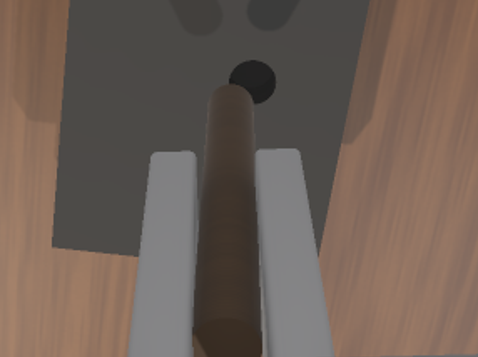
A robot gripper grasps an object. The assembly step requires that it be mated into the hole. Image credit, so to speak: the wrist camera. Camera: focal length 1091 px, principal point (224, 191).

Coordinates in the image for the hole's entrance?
(252, 82)
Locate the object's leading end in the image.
(230, 105)
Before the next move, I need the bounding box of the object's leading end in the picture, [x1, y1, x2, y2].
[208, 84, 253, 126]
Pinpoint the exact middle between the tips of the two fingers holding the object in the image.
(226, 211)
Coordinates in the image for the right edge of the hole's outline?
(276, 81)
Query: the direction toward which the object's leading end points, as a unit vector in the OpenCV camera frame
[0.01, -0.40, 0.92]
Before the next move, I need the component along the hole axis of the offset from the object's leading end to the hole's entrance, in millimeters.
10.9 mm
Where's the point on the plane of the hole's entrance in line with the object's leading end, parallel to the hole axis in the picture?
(229, 73)
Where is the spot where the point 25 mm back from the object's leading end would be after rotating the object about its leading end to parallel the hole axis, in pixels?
(234, 201)
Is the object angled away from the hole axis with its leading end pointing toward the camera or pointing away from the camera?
Away
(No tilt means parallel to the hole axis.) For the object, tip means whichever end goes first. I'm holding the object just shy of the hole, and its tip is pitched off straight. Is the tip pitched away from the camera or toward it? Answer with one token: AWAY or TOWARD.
AWAY
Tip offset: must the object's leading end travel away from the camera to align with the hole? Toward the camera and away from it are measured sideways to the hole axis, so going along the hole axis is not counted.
Yes
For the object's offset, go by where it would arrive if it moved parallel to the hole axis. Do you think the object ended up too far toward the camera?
Yes
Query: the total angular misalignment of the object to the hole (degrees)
3°
